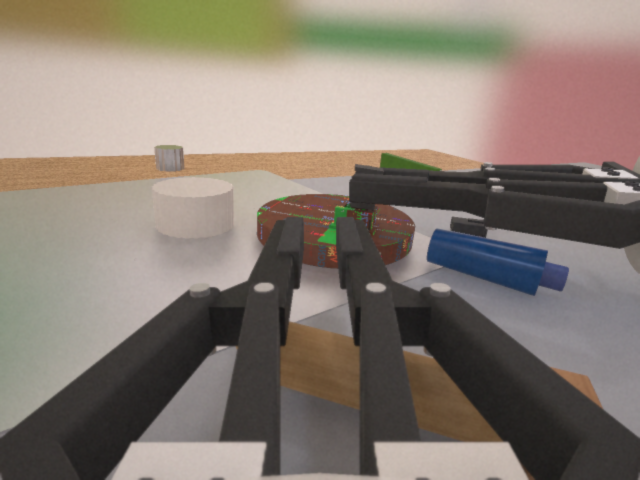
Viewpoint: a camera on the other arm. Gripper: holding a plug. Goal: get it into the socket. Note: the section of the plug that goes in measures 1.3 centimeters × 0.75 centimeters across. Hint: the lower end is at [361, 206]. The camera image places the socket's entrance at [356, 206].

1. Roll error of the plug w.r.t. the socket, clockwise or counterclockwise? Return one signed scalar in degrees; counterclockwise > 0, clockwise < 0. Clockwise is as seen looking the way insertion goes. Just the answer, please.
+13
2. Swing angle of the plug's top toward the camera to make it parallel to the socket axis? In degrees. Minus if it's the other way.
0
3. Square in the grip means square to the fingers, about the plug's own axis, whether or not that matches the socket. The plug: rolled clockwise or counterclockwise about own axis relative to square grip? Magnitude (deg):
14° counterclockwise
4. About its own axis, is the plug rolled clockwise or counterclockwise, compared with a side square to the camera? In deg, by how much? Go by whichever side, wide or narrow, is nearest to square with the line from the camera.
4° counterclockwise
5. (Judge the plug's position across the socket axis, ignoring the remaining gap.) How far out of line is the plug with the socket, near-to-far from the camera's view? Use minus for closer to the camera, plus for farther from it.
-3 mm
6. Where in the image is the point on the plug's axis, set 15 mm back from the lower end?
[366, 179]
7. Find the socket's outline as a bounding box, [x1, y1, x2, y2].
[343, 203, 370, 210]
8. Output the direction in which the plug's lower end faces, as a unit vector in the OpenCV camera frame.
[-0.14, 0.91, 0.39]
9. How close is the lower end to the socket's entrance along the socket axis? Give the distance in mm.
1 mm
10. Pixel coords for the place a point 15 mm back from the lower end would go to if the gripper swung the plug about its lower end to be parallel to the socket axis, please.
[364, 179]
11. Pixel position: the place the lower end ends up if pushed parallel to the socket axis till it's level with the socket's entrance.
[361, 209]
